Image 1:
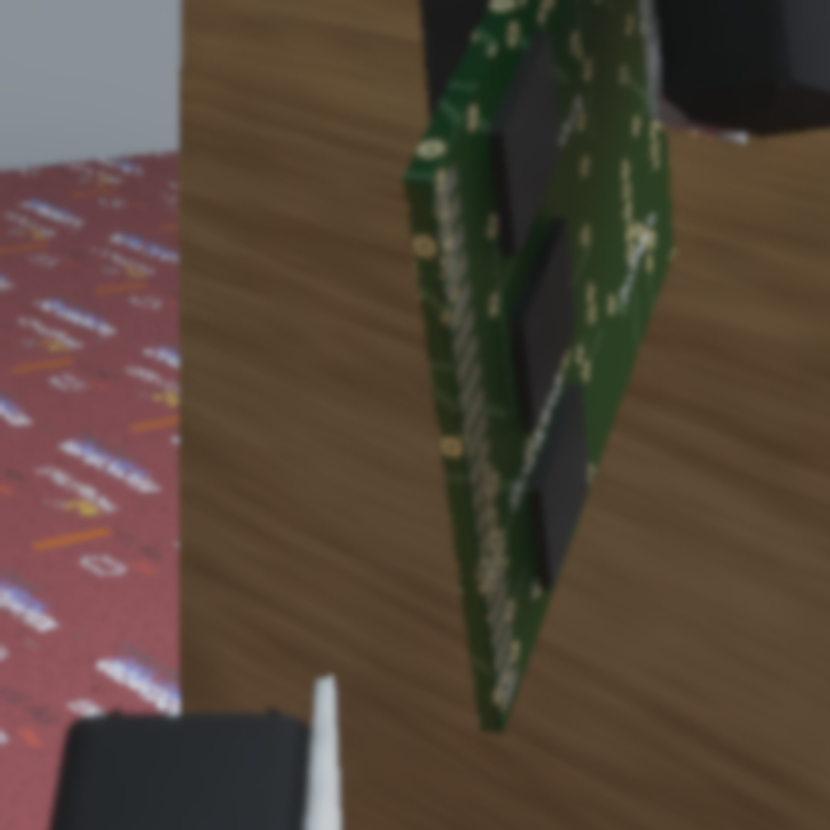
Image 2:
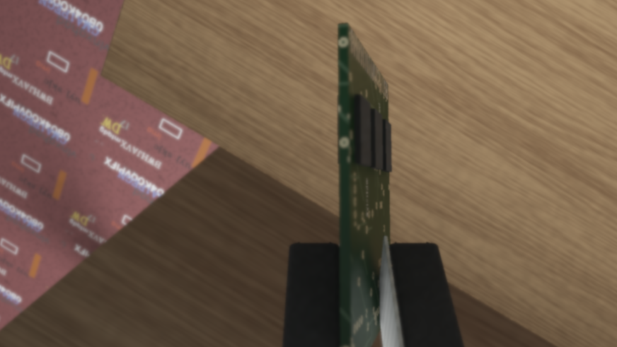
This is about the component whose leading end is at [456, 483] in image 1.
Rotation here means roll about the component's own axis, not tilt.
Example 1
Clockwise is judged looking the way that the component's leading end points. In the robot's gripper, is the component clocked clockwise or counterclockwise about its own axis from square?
counterclockwise
